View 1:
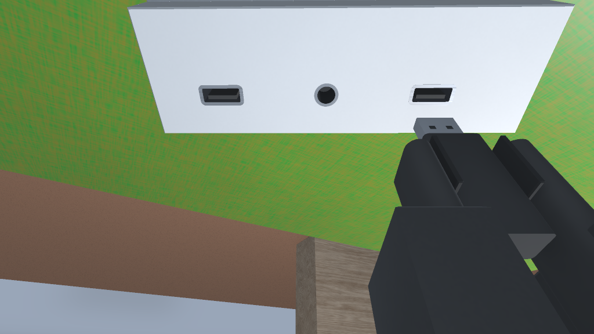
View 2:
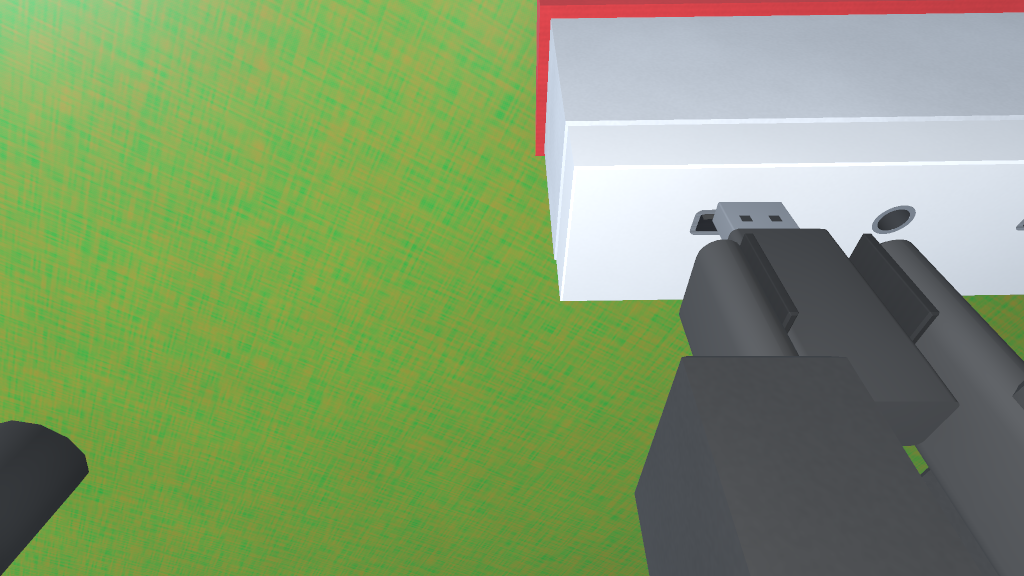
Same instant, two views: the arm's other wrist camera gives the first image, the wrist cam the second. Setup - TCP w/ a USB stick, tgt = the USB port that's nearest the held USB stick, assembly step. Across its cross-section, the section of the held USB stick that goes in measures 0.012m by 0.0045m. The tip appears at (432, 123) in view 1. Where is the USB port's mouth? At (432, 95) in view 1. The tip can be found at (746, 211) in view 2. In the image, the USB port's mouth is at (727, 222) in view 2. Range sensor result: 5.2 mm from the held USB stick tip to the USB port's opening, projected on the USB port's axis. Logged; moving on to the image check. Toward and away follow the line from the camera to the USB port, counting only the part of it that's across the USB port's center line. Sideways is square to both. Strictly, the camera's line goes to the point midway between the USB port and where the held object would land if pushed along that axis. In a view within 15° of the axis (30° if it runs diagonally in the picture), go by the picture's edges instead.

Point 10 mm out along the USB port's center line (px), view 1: (444, 107)
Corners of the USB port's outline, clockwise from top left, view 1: (414, 87), (452, 87), (448, 101), (411, 101)
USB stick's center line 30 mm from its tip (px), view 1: (472, 189)
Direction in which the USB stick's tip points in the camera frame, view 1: [0.00, -0.68, 0.74]
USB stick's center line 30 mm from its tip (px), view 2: (814, 325)
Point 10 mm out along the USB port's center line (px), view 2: (741, 257)
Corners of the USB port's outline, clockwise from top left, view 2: (701, 214), (760, 213), (752, 230), (694, 231)
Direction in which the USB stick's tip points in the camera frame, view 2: [0.00, -0.68, 0.74]
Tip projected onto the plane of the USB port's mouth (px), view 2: (738, 193)
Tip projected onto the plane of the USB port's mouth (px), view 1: (427, 116)

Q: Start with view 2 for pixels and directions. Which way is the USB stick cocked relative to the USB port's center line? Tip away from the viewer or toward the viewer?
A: Away

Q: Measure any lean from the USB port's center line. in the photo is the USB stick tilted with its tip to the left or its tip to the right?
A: left

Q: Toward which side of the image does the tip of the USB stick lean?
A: Left

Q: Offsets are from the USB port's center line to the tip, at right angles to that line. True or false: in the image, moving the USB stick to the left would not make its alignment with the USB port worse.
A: True

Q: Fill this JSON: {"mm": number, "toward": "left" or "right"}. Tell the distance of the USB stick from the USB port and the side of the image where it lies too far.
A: {"mm": 4.0, "toward": "right"}

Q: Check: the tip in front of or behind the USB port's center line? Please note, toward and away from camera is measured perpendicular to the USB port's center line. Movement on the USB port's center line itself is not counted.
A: In front

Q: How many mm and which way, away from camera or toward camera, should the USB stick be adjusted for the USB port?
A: 6.6 mm away from the camera.

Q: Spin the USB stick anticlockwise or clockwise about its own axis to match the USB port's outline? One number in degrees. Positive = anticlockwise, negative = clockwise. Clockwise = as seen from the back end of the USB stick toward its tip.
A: 0

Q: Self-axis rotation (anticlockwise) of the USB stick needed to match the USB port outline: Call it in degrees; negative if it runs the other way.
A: 0

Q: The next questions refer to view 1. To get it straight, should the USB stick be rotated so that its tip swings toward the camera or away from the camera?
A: Away from the camera

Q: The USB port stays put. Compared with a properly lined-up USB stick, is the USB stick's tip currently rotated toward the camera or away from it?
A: The tip is rotated 6° toward the camera.

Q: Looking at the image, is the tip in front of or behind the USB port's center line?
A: Behind

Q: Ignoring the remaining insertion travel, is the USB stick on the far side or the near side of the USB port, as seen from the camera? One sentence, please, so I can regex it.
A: It is on the far side.

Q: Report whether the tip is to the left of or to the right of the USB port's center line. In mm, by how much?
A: Left, 5.4 mm

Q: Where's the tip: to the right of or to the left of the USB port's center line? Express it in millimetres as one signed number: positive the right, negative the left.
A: -5.4
